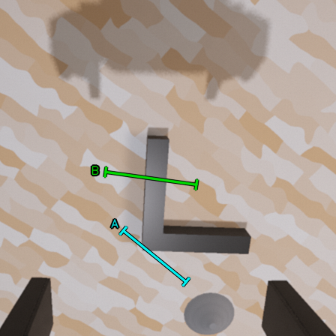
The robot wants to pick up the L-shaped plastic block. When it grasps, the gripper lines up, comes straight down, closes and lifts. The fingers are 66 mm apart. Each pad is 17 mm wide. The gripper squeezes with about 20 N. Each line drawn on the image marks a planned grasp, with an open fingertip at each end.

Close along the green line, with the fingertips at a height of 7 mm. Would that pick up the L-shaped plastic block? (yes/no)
yes
